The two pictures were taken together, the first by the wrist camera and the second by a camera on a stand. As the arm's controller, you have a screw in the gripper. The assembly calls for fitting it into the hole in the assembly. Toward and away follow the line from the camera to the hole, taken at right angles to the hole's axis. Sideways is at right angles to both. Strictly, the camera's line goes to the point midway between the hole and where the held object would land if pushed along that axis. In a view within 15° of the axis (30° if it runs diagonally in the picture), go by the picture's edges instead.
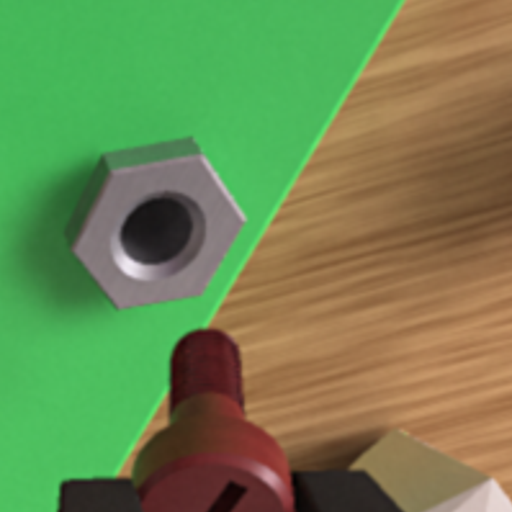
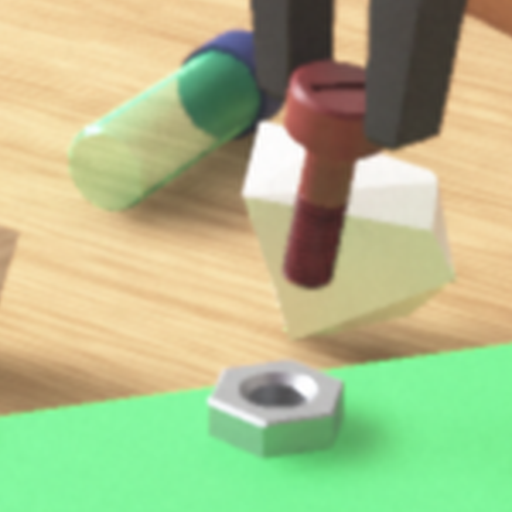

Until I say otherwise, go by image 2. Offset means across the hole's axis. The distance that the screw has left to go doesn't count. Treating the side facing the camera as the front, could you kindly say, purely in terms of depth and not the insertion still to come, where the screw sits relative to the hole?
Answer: Behind it

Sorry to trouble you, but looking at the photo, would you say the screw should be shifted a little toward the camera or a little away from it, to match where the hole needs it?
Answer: toward

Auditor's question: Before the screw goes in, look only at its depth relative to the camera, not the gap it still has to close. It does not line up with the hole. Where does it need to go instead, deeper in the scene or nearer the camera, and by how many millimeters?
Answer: Nearer the camera, 7.8 mm

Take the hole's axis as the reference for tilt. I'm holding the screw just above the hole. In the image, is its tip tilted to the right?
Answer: No

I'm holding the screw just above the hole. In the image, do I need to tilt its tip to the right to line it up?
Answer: Yes

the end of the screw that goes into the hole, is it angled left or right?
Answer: left

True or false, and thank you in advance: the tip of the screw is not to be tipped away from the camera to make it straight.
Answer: True

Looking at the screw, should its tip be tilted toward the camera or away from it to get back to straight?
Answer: toward

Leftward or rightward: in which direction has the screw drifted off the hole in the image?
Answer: Rightward

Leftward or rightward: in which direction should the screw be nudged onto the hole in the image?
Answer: Leftward

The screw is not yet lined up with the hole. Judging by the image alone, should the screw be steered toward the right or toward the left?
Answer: Toward the left
